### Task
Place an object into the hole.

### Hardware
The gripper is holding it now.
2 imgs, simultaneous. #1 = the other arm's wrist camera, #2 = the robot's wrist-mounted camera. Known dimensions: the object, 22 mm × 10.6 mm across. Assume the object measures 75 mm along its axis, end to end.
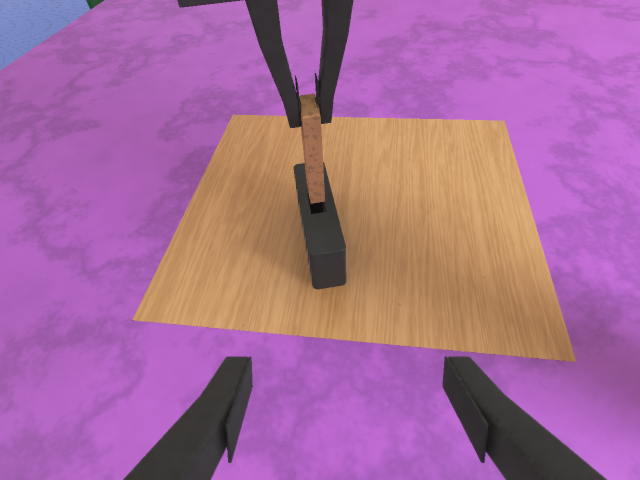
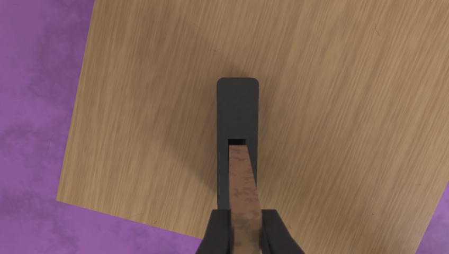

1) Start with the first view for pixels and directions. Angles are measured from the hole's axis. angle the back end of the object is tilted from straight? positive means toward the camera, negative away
+5°
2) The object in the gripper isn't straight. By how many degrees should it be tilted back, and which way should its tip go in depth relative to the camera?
5°, tip toward the camera
